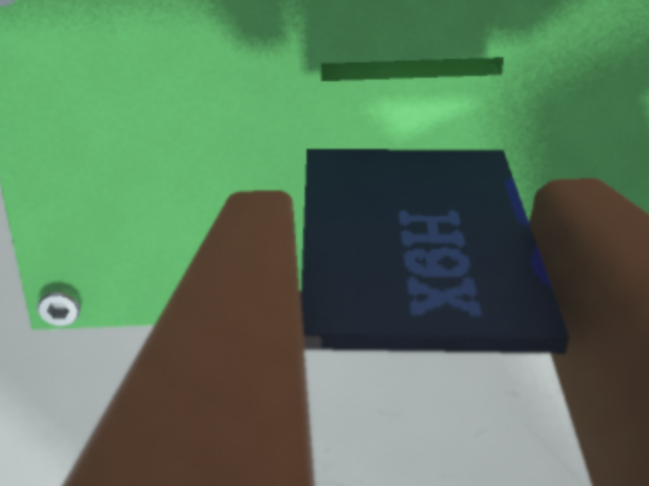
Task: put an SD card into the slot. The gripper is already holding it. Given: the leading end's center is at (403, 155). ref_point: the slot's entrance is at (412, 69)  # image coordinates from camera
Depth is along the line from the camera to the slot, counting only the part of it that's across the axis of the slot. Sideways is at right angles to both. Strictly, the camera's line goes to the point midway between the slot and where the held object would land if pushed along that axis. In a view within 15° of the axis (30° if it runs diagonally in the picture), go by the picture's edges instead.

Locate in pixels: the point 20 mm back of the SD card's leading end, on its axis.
(419, 259)

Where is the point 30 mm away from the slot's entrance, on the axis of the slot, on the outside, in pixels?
(462, 183)

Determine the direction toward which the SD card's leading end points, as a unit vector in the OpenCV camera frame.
[0.05, -0.52, 0.85]

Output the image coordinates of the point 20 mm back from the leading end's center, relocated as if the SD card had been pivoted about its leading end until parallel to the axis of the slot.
(435, 249)

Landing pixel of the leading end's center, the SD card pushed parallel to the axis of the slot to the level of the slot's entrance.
(388, 110)

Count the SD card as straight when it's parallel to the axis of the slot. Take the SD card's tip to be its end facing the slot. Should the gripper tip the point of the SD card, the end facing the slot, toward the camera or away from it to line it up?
Away from it

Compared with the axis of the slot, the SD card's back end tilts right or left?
left

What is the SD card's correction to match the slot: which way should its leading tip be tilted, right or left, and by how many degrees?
Left, 5.3 degrees

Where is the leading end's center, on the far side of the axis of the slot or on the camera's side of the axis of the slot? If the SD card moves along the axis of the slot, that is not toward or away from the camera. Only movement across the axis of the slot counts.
far side

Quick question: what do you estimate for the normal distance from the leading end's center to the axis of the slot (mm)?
7
